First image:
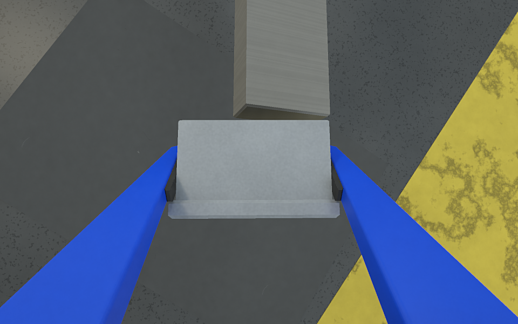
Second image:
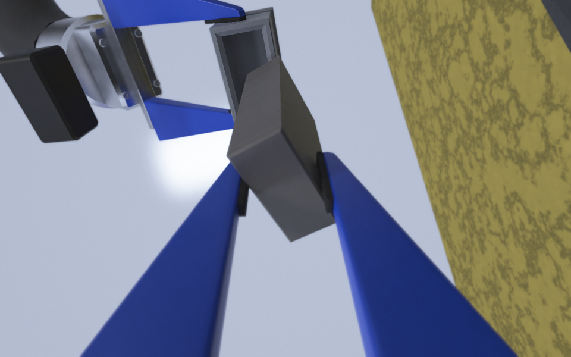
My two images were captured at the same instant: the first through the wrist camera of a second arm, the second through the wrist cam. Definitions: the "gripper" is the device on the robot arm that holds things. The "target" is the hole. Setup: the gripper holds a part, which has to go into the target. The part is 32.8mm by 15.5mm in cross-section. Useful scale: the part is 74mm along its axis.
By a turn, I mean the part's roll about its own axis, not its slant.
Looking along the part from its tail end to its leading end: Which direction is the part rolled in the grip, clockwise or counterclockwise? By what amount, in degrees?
27 degrees counterclockwise
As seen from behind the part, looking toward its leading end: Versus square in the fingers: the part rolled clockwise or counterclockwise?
counterclockwise
